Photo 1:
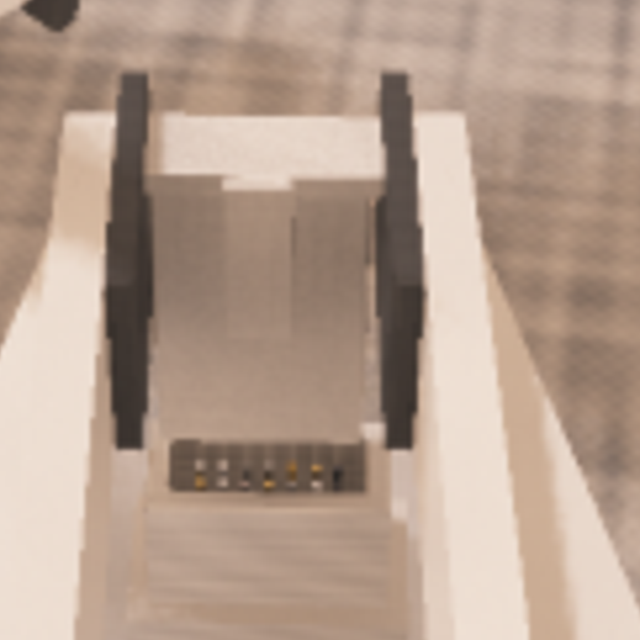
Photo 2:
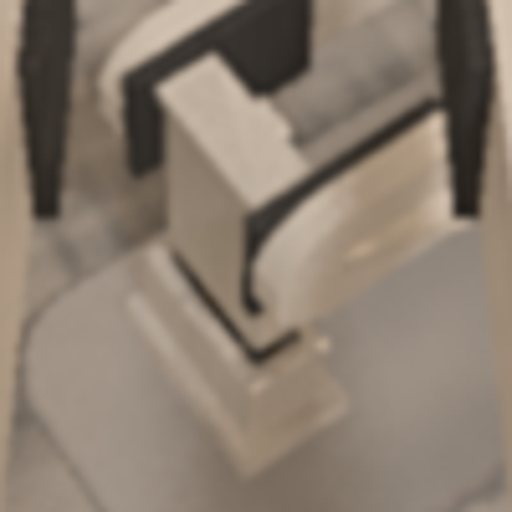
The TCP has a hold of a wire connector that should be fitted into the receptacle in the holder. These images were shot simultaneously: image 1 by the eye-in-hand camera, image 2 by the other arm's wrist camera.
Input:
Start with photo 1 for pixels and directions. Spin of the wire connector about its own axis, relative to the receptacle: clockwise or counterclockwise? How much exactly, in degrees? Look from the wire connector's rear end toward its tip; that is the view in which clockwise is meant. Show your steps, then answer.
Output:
Across its tip, its midline runs from (161, 413) to (361, 417)
Matched to the receptacle, that would run from (161, 413) to (361, 417)
So it's rolled about 0°
Final answer: 0°
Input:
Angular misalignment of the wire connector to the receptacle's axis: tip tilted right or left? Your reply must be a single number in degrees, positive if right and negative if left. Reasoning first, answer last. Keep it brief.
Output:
Tip at (261, 415)
20 mm back along its center line: (260, 242)
If it were straight, that would be at (260, 241)
The difference has a component of 0.4 px left
At about 12.72 px/mm, that's 0.4 / 12.72 = 0.0 mm
Its rear end leans asin(0.0 / 20) = 0° that way
Final answer: 0
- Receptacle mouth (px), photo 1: (269, 463)
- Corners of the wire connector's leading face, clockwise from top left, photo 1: (163, 385), (361, 389), (362, 446), (158, 441)
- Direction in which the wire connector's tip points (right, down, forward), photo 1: [0.00, 0.74, 0.67]
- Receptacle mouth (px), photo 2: (234, 296)
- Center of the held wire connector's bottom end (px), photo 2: (235, 279)
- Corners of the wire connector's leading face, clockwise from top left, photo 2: (167, 238), (215, 209), (304, 321), (255, 352)
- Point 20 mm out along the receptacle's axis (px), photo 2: (236, 207)
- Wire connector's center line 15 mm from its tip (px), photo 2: (236, 211)
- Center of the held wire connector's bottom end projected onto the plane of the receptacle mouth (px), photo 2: (234, 302)
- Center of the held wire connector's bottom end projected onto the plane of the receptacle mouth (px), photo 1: (261, 459)
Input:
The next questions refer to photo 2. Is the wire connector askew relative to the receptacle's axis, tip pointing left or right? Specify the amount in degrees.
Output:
0°
